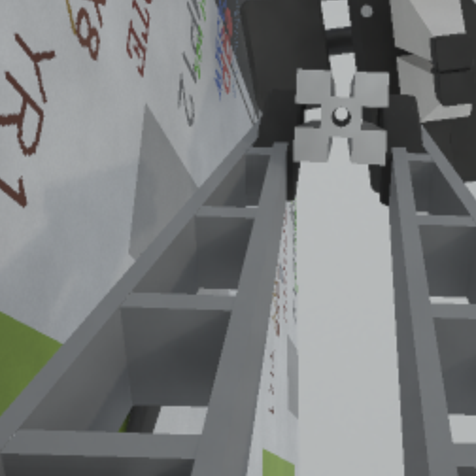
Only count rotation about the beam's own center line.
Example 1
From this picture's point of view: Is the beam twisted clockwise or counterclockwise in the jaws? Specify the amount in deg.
0.0 degrees
